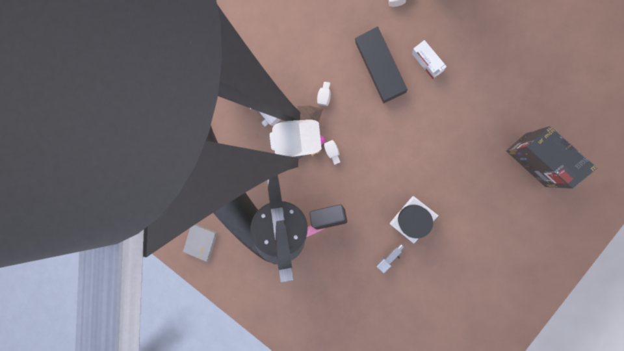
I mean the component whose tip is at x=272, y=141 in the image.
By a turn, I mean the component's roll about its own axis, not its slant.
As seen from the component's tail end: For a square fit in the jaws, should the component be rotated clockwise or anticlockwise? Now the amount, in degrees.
clockwise, 11°
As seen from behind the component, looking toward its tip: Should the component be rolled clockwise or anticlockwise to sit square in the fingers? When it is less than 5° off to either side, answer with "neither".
clockwise
